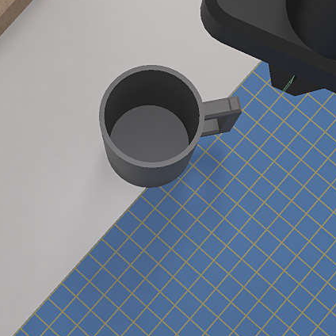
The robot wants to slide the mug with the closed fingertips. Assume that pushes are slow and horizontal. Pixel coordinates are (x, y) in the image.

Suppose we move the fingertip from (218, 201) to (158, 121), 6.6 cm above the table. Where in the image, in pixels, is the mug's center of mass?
(158, 131)

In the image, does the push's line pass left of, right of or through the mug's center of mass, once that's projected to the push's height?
Through it

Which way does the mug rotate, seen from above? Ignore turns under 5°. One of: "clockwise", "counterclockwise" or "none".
none
